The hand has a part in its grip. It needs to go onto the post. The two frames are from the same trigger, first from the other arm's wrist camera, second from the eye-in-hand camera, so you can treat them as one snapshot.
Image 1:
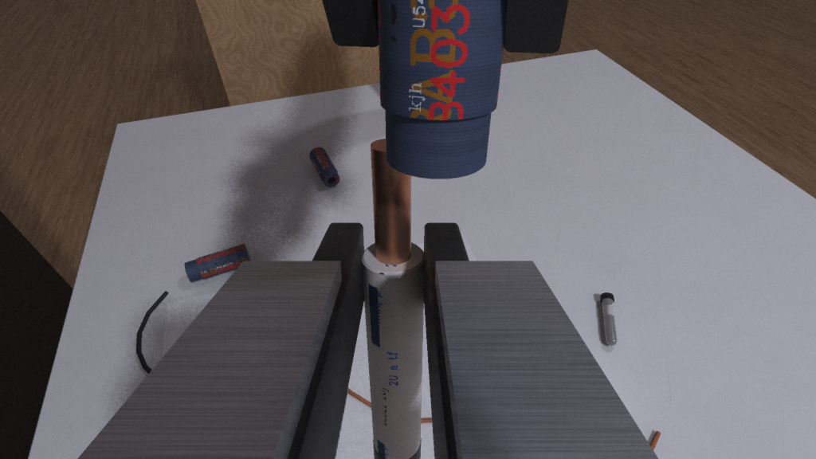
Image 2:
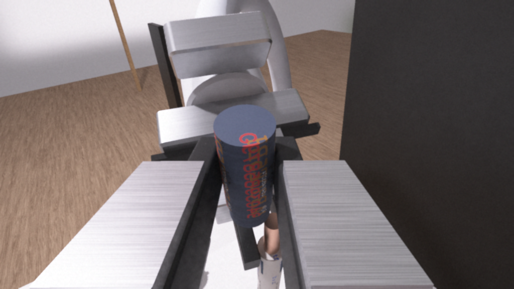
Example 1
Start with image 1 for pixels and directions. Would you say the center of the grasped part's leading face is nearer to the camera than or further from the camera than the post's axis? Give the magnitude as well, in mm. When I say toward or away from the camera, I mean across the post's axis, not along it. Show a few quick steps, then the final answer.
Image 1: leading end at (435, 159), post at (390, 144)
Image 2: leading end at (249, 209), post at (273, 220)
Let g be the gap along the axis, d the offset away from image 1's camera, and s the offset to the right in image 1
s ≈ 10.3 mm
In image 1 it looks -3.2 mm out along the axis: 0.94 g + 0.33 d - 0.02 s = -3.2
In image 2 it looks 4.7 mm out along the axis: 0.47 g - 0.82 d - 0.32 s = 4.7
Solving: g = 0.2 mm, d = -9.6 mm
=> Nearer, 9.6 mm
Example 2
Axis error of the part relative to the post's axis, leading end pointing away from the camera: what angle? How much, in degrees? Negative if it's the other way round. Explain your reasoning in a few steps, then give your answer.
If it were straight, the part would be seen about 69° from end-on
It's seen about 68° from end-on
Its back end leans 69 - 68 = 1° nearer to the camera, so its leading end points further from the camera
=> +1
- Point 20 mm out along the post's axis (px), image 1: (389, 55)
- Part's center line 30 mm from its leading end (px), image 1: (442, 4)
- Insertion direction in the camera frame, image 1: [0.00, 0.86, 0.51]
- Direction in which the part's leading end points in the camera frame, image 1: [-0.01, 0.86, 0.51]
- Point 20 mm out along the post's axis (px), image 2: (275, 200)
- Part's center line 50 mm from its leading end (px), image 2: (246, 144)
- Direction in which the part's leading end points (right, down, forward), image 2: [0.01, 0.69, 0.72]
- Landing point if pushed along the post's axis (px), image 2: (249, 209)
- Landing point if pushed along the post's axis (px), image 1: (435, 160)
